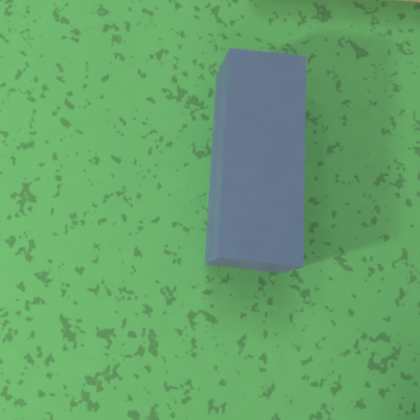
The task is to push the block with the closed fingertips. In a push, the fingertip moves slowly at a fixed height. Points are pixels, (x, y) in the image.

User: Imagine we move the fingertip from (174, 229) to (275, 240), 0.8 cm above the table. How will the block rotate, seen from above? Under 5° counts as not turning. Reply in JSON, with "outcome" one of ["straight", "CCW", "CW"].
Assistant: {"outcome": "CCW"}
